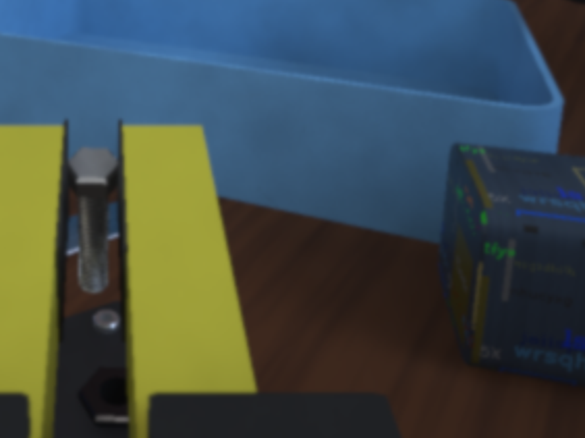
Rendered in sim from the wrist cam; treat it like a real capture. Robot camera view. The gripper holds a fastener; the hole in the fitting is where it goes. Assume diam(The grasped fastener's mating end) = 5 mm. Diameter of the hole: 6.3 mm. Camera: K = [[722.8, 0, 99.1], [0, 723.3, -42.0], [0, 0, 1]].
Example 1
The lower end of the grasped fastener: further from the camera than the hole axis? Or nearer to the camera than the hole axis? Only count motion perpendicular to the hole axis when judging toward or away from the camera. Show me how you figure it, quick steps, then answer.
Lower end at (93, 281), hole at (117, 391)
Gap along the axis ≈ 18.8 mm
Pushed straight in, it lands at (93, 378)
Its miss has a component of 11.8 px further from the camera
Scale that way ≈ 4.47 px/mm
Offset = 11.8 / 4.47 = 2.6 mm
So: further

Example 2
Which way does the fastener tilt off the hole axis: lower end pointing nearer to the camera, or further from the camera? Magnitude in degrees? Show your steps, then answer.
Lower end at (93, 281)
20 mm back along its center line: (93, 189)
If it were straight, that would be at (94, 172)
The difference has a component of 14.5 px nearer to the camera
At about 3.07 px/mm, that's 14.5 / 3.07 = 4.7 mm
Its top leans asin(4.7 / 20) = 14° that way, so its lower end points further from the camera
So: further, 14 degrees
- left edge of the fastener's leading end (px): (79, 281)
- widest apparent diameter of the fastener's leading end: 29 px
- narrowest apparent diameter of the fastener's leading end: 23 px
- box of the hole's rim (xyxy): [99, 377, 135, 405]
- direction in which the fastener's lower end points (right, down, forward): [0.00, 0.91, 0.42]
